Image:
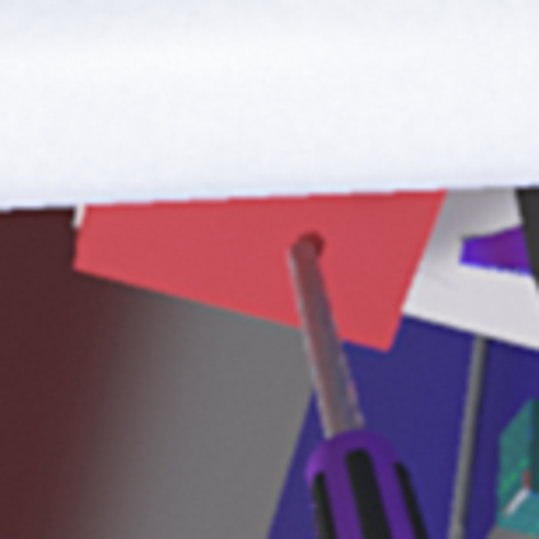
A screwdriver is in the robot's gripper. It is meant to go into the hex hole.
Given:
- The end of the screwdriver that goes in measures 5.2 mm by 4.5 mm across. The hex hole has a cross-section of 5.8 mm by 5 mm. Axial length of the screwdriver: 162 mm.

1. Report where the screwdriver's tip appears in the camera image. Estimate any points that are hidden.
[301, 252]
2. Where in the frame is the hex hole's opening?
[310, 246]
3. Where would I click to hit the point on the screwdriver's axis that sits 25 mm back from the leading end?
[314, 305]
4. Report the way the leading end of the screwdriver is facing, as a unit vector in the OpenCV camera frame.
[0.00, -0.50, 0.87]
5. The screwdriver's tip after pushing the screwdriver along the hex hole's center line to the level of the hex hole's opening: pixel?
[297, 236]
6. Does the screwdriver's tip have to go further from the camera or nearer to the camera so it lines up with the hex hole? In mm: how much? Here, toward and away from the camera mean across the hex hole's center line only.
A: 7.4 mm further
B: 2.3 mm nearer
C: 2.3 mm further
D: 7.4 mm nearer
C
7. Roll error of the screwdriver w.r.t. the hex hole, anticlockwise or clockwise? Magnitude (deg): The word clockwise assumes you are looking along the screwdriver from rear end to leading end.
Hard to tell from this view: probably between 6.0° clockwise and 23.0° anticlockwise. I'd look again from closer, or from another side.
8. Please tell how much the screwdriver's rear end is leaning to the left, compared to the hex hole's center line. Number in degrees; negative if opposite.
0.0
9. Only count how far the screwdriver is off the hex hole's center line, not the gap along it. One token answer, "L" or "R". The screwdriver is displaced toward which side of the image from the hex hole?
L
